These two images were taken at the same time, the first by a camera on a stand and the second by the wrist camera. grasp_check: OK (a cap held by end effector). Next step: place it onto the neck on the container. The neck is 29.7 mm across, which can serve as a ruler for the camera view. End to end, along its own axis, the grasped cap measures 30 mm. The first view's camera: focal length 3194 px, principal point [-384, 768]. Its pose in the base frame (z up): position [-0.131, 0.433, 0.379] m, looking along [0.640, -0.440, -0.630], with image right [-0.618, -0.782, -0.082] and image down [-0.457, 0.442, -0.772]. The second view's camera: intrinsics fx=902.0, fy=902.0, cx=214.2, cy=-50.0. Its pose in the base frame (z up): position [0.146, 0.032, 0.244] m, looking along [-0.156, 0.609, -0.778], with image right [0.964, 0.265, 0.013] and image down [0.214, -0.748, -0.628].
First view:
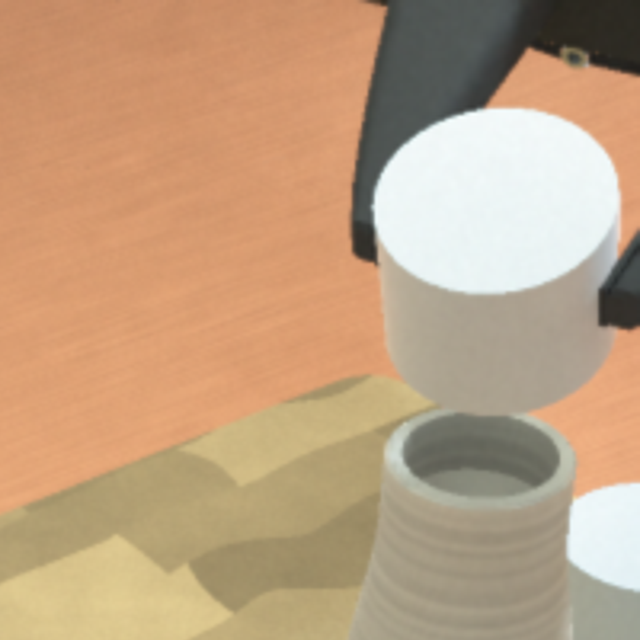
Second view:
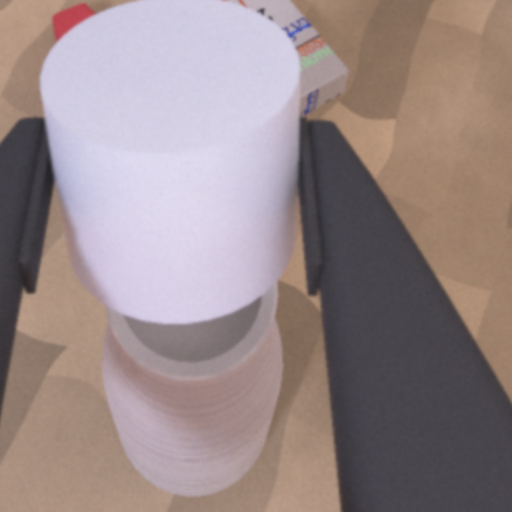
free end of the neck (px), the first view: [480, 454]
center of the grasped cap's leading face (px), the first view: [500, 326]
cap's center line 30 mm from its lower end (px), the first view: [494, 199]
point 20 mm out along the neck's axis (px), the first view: [492, 346]
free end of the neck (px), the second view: [191, 286]
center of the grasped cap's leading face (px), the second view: [182, 227]
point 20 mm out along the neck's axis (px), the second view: [190, 242]
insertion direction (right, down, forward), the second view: [-0.01, 0.63, 0.78]
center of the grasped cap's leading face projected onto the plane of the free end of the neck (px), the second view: [184, 282]
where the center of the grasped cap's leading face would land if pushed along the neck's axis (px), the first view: [486, 458]

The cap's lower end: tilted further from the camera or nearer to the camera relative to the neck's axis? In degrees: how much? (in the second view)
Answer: nearer, 22°

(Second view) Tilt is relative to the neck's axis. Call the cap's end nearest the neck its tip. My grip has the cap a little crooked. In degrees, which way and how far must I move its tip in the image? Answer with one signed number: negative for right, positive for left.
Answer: 2°

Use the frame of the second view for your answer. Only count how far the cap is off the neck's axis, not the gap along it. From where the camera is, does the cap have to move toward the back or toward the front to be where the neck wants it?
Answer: front

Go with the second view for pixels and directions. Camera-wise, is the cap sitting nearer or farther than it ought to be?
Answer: farther
